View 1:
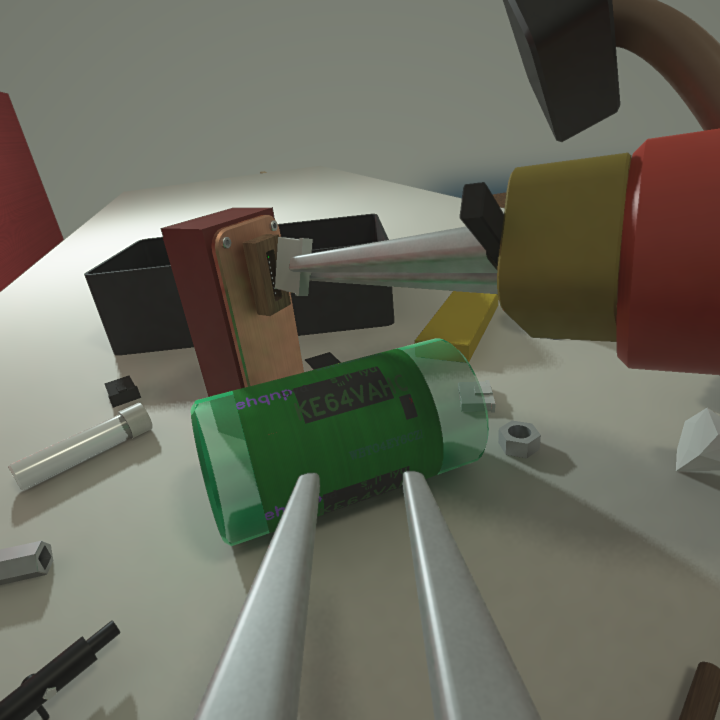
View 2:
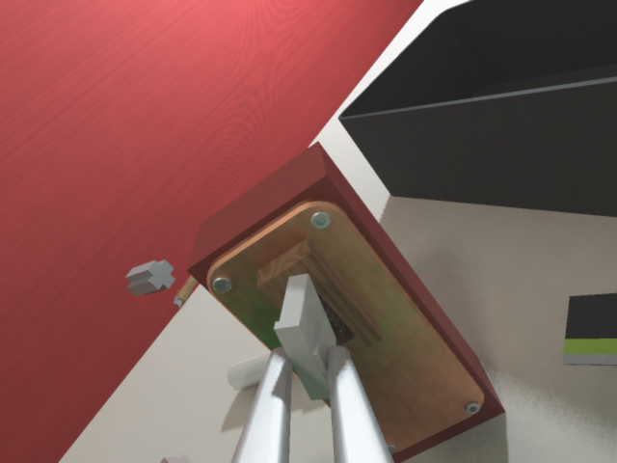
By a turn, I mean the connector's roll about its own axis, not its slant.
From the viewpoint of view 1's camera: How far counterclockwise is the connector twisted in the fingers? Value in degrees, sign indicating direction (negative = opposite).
17.7
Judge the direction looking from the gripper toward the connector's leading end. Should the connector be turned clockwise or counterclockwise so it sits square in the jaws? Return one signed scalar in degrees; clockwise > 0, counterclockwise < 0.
17.7
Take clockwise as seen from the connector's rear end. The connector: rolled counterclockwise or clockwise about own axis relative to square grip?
counterclockwise
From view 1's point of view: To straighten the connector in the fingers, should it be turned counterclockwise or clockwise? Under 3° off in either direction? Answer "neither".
clockwise
